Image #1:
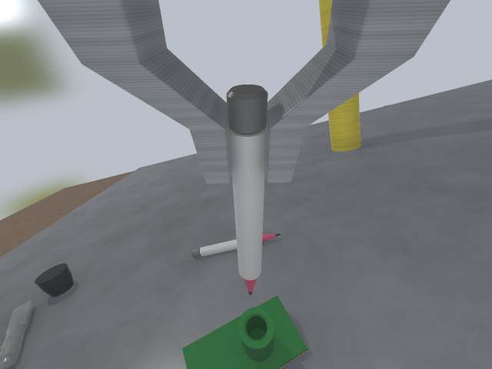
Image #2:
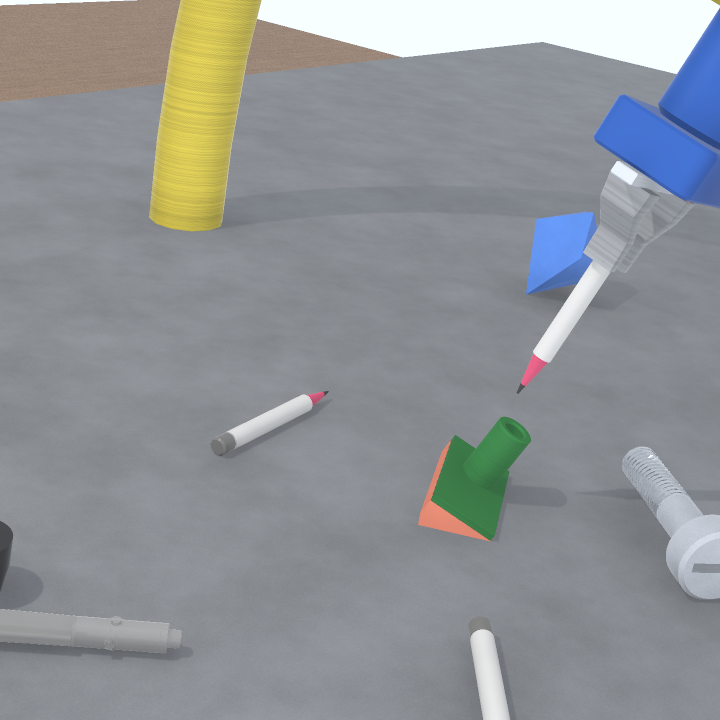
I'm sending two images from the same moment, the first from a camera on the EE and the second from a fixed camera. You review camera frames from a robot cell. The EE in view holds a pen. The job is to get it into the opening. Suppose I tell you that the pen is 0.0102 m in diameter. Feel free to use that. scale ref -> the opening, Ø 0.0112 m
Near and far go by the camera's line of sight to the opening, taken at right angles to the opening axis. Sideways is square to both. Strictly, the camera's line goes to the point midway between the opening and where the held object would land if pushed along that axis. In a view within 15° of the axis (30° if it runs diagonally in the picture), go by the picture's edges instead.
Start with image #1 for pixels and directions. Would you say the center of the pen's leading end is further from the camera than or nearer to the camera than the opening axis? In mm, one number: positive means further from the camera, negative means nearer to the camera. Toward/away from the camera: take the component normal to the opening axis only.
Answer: +10.7
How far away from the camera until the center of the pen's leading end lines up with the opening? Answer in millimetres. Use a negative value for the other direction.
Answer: -10.7
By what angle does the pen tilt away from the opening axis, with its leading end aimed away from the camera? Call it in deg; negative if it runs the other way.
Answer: -5
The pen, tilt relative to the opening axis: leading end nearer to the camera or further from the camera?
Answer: nearer
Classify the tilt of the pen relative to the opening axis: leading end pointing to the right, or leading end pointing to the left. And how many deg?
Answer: left, 4 deg
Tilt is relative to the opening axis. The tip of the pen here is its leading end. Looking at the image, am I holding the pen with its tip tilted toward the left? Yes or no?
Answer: Yes
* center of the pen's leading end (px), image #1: [250, 294]
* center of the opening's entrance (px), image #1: [256, 326]
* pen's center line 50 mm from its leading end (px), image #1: [249, 230]
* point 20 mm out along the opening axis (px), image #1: [254, 314]
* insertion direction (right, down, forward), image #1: [0.07, 0.72, 0.69]
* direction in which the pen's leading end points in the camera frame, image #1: [0.02, 0.79, 0.62]
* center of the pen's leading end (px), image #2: [517, 393]
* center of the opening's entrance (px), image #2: [515, 429]
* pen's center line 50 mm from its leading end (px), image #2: [571, 312]
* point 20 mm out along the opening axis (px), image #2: [538, 400]
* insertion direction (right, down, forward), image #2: [-0.52, 0.74, 0.42]
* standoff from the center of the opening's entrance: 15.8 mm
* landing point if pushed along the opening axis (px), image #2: [499, 415]
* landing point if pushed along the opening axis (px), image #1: [252, 305]
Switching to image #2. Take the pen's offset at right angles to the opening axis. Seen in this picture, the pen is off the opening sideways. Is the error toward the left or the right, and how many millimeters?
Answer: Toward the left, 10.7 mm
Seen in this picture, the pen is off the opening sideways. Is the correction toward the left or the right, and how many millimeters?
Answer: Toward the right, 10.7 mm
